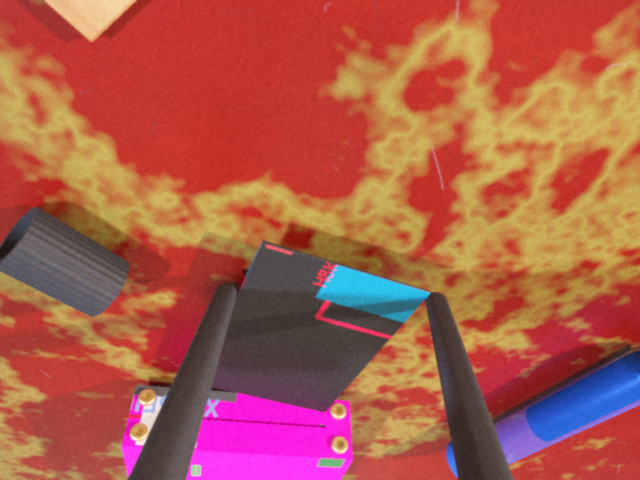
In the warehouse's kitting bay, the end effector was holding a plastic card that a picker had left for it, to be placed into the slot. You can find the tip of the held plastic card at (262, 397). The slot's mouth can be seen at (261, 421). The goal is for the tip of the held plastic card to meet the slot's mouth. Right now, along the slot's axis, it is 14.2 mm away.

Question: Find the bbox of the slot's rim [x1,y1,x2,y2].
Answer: [197, 416, 323, 427]

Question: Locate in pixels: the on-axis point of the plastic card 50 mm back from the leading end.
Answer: (306, 332)

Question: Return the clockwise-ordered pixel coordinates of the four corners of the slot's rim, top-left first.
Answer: (198, 416), (323, 424), (323, 427), (197, 419)

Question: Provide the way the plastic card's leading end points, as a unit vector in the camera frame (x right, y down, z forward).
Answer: [-0.37, 0.65, 0.67]

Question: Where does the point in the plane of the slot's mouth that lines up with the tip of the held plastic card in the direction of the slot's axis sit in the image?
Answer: (258, 413)

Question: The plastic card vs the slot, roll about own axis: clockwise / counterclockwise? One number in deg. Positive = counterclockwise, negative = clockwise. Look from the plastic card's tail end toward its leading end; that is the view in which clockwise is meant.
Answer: -3.3

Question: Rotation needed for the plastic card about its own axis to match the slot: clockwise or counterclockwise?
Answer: counterclockwise

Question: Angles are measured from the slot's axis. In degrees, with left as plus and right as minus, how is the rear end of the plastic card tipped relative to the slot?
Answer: -10.9°

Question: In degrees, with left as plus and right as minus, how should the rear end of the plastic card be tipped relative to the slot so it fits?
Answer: +10.9°

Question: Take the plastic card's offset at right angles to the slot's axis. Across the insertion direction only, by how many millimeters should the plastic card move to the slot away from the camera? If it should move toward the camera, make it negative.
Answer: -3 mm

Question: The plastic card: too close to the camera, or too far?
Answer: Too far

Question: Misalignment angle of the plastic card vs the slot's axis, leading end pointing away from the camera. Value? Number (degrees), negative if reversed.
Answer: -3.0

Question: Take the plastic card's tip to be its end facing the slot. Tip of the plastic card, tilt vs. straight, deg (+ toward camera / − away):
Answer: 3.0°
